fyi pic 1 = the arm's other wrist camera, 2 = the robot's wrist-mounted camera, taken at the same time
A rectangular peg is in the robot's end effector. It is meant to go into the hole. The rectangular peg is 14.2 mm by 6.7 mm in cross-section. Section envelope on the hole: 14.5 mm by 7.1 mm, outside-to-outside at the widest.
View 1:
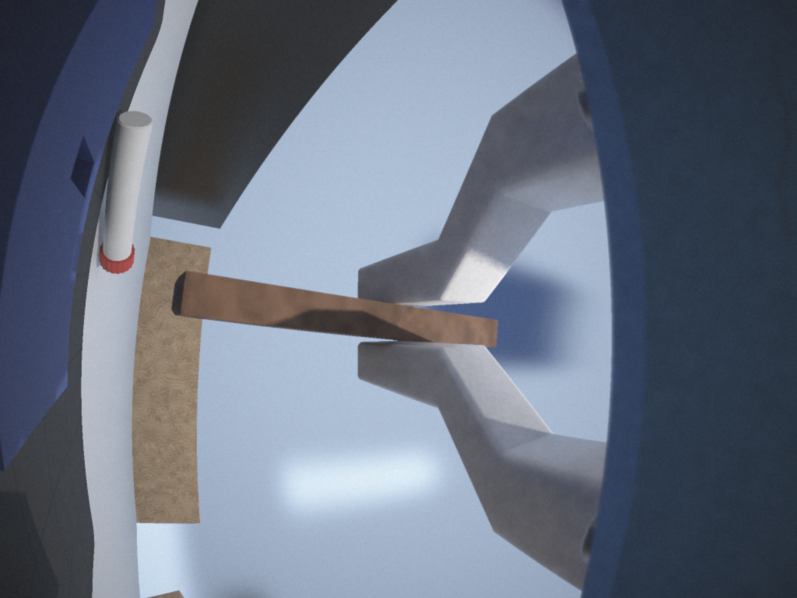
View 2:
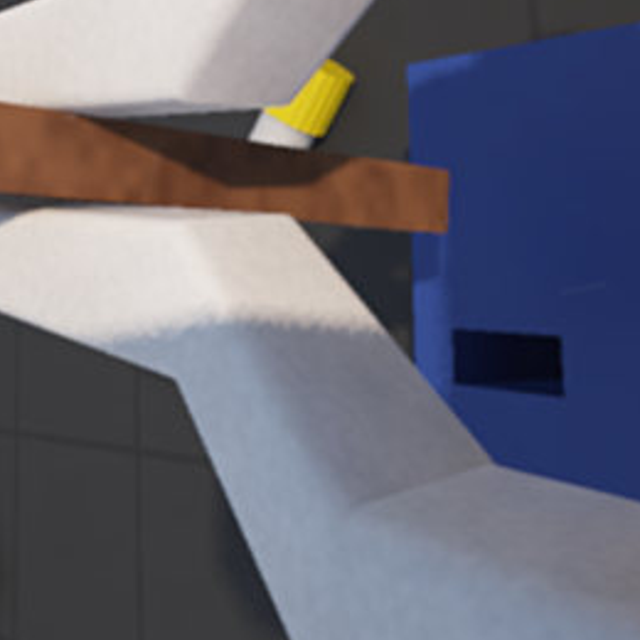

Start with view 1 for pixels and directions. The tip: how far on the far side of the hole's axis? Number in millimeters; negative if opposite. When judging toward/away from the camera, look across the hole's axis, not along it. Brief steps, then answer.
View 1: tip at (174, 294), hole at (83, 169)
View 2: tip at (398, 200), hole at (505, 361)
Let g be the gap along the axis, d the offset away from view 1's camera, and s the offset downward in view 1
s ≈ 17.9 mm
In view 1 it looks 19.1 mm out along the axis: 0.97 g + 0.23 d - 0.03 s = 19.1
In view 2 it looks 8.8 mm out along the axis: 0.52 g + 0.85 d + 0.01 s = 8.8
Solving: g = 20.9 mm, d = -2.6 mm
So: -2.6
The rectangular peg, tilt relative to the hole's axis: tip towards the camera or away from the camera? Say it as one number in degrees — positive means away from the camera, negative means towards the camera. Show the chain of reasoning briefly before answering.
If it were straight, the rectangular peg would be seen about 93° from end-on
It's seen about 93° from end-on
Its back end leans 93 - 93 = 0°
So: 0
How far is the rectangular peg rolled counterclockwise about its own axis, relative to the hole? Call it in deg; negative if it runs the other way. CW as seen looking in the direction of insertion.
-4
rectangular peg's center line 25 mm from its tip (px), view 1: (306, 312)
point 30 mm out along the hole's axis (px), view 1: (241, 201)
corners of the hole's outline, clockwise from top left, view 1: (83, 134), (94, 162), (84, 198), (70, 178)
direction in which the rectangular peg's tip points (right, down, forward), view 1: [-0.81, -0.14, -0.57]
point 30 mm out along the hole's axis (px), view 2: (343, 366)
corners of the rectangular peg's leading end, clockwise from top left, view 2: (355, 178), (446, 180), (444, 224), (353, 219)
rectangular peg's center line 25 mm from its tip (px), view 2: (239, 181)
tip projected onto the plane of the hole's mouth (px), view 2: (502, 213)
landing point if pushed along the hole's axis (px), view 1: (60, 276)
